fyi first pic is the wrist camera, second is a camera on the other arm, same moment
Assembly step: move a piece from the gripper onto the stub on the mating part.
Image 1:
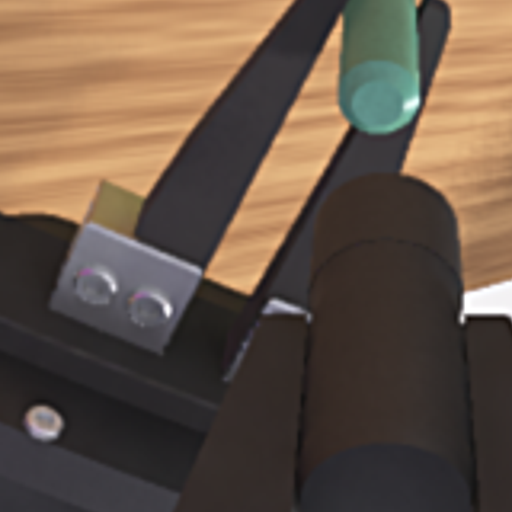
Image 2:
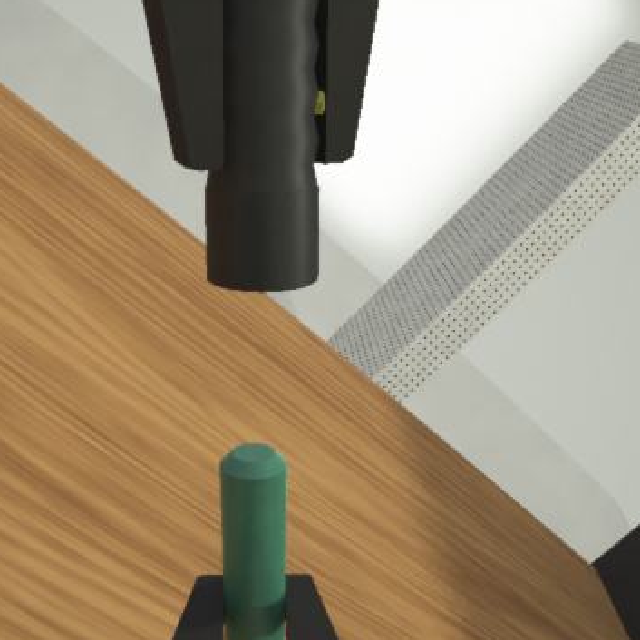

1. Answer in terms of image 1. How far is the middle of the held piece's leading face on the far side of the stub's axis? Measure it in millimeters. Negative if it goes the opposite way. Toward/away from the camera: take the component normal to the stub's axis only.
1.1
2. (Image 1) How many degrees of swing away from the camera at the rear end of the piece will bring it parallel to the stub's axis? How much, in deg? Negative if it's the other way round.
0
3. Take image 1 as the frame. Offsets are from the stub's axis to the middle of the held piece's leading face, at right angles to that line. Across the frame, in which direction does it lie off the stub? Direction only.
right
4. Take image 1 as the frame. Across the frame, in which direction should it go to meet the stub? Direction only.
left
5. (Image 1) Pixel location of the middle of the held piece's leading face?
(386, 232)
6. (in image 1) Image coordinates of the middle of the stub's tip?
(377, 104)
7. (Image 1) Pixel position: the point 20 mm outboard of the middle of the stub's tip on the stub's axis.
(376, 203)
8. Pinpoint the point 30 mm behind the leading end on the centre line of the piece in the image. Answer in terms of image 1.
(385, 448)
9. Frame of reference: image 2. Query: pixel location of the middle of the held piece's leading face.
(262, 279)
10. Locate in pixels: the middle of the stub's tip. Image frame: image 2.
(253, 452)
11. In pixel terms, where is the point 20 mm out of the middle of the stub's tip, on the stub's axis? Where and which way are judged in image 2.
(251, 305)
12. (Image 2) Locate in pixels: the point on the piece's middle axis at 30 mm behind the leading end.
(260, 27)
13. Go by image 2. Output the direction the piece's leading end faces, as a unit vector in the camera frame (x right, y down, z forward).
[0.01, 0.94, 0.33]
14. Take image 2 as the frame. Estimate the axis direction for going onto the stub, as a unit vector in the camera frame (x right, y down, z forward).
[0.01, 0.94, 0.33]
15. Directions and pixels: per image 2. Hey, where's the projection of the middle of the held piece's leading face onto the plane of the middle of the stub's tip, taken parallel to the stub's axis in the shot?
(263, 454)
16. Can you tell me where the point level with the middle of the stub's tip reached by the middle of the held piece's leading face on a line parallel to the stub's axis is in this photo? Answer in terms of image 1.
(386, 113)
